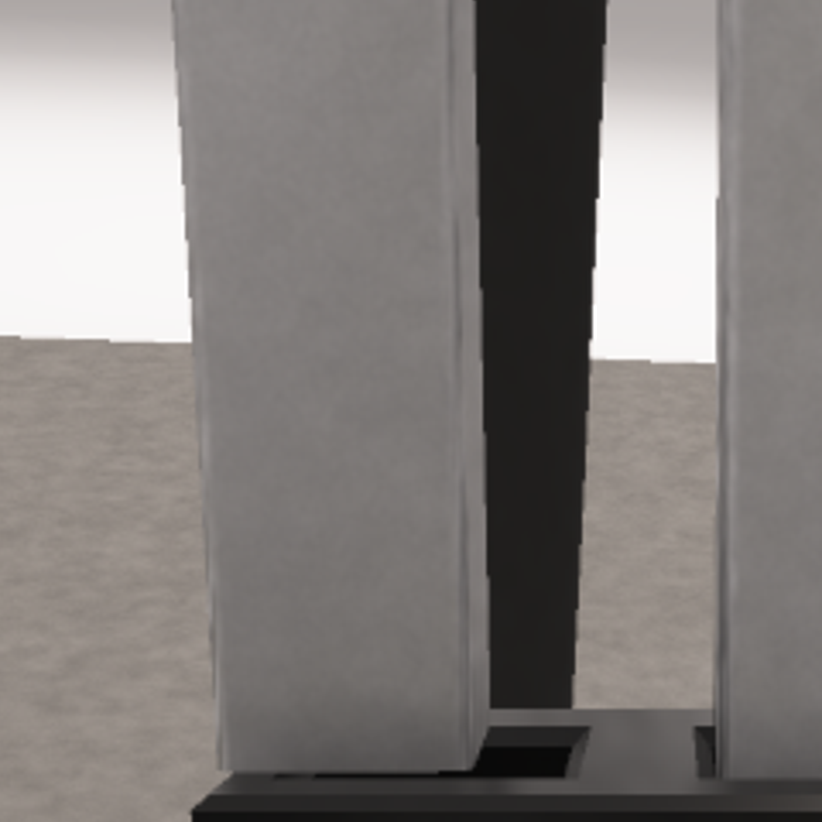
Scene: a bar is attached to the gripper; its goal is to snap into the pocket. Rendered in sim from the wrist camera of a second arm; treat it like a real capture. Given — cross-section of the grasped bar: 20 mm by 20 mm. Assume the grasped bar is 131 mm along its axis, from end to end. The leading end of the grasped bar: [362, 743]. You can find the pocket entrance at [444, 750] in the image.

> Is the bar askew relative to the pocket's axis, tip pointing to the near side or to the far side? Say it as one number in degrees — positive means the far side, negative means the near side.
2
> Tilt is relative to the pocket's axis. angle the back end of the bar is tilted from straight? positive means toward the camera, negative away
+2°
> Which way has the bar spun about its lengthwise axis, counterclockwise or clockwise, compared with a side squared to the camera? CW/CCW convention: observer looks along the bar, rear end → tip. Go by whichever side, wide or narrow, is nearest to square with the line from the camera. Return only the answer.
Clockwise
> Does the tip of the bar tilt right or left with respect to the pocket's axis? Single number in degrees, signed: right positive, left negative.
0
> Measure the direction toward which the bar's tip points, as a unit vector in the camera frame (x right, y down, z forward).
[0.00, 0.97, 0.23]
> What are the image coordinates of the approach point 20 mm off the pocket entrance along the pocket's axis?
[438, 507]
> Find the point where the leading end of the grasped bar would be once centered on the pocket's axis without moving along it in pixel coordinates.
[443, 743]
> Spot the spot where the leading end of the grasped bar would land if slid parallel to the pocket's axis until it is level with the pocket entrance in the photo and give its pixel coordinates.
[362, 750]
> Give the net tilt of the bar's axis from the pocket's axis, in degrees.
2
